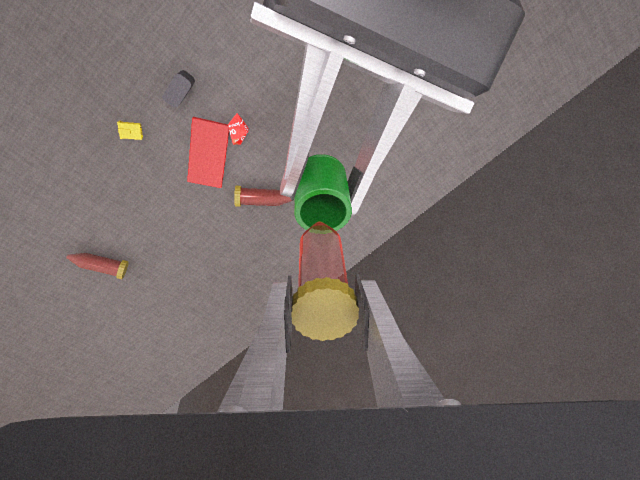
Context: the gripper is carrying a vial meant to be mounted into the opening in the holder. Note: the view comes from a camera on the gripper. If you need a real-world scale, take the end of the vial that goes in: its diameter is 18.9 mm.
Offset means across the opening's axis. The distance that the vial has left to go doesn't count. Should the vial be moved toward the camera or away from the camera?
toward the camera
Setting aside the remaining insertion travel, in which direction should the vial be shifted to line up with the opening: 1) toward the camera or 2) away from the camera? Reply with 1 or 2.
1
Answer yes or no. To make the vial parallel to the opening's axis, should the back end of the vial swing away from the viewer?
yes
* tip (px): (319, 225)
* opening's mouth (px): (323, 212)
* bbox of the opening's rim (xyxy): [300, 193, 346, 230]
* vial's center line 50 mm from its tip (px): (323, 289)
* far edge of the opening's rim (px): (324, 230)
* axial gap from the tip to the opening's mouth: 3.0 mm
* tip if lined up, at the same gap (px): (323, 216)
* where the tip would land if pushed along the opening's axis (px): (319, 221)
